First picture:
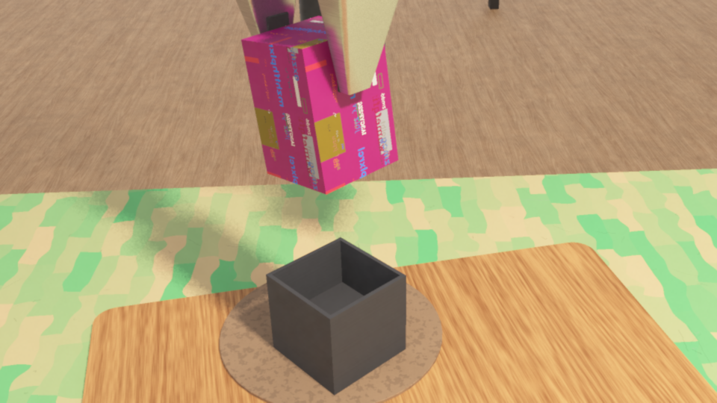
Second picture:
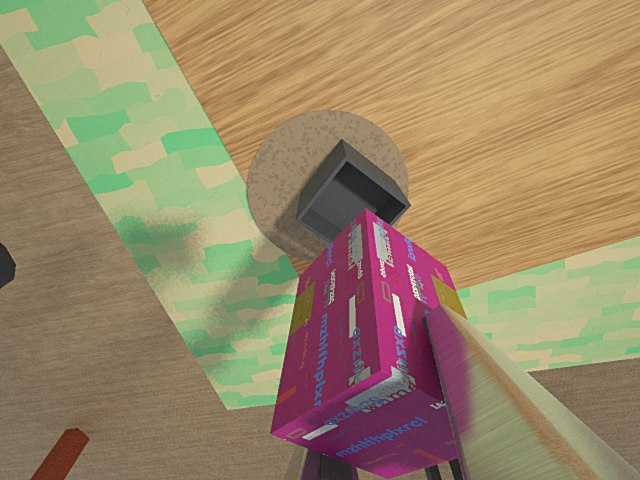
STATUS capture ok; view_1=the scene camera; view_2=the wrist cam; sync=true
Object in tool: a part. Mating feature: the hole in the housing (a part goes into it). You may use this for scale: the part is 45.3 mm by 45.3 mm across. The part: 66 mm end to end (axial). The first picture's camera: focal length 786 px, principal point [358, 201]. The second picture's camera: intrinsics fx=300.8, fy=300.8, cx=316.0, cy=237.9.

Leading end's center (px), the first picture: [332, 167]
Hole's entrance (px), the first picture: [335, 274]
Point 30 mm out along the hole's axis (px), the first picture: [333, 226]
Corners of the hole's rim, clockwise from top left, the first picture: [271, 274], [340, 240], [400, 275], [330, 315]
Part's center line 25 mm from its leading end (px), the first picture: [324, 118]
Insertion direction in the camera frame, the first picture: [0.03, 0.87, 0.50]
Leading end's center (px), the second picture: [370, 270]
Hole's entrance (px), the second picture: [352, 213]
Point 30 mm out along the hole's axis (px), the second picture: [357, 235]
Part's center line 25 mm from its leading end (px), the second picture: [374, 314]
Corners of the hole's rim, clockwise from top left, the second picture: [346, 160], [406, 206], [357, 257], [300, 220]
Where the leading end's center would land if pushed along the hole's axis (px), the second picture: [355, 210]
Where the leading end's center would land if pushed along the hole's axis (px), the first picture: [337, 277]
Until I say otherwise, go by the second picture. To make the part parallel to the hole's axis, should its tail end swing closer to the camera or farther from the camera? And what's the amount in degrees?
5.7° closer
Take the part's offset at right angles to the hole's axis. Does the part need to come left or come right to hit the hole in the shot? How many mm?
Left, 2.3 mm
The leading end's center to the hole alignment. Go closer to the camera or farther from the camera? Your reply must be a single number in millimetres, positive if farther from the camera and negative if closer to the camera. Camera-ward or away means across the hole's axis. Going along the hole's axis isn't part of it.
1.0
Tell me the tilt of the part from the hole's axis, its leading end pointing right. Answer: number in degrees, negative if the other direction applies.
5.6
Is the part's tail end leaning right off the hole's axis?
No
